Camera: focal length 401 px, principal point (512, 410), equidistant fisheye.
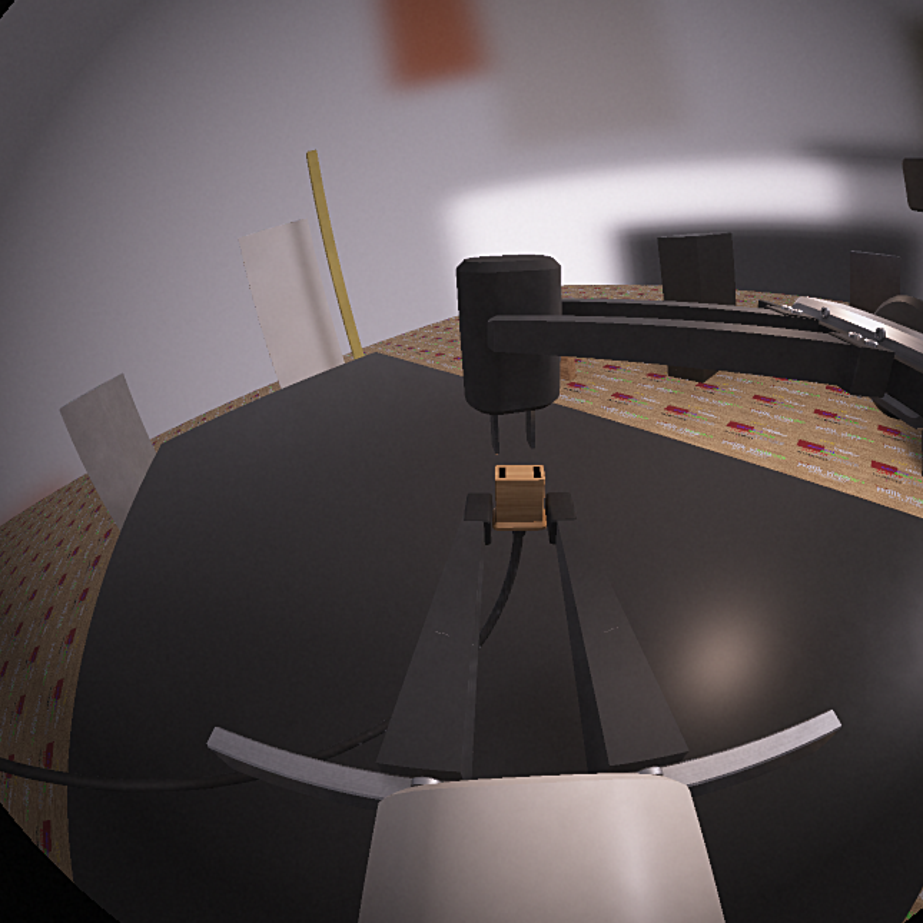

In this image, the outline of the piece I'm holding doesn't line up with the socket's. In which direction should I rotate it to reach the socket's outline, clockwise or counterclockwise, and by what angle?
Clockwise, 13°.
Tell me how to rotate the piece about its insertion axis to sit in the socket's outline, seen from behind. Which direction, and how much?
Clockwise, 13 degrees
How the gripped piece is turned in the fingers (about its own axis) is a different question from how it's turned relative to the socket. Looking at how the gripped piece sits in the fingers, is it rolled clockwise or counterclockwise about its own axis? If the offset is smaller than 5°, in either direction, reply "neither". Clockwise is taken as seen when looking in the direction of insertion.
Counterclockwise
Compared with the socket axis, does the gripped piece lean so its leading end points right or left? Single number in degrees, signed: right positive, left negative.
1
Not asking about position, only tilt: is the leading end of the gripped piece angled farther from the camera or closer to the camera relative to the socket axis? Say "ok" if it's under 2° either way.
Farther
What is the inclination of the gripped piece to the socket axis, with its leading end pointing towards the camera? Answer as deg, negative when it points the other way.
-3
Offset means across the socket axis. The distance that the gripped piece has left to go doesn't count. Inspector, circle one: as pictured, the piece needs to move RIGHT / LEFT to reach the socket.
Right
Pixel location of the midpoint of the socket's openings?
(519, 472)
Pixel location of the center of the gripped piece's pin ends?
(513, 447)
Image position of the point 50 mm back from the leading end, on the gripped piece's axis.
(509, 305)
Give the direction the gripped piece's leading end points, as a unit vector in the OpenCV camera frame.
[0.02, 0.89, 0.46]
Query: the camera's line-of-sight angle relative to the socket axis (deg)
57°
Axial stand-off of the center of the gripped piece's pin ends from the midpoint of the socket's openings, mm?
10.6 mm
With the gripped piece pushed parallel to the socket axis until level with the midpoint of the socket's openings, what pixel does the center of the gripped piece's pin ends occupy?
(513, 472)
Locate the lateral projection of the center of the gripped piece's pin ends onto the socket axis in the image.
(519, 447)
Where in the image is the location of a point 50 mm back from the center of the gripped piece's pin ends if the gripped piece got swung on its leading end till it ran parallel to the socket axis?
(513, 304)
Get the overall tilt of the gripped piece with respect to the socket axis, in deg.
4°
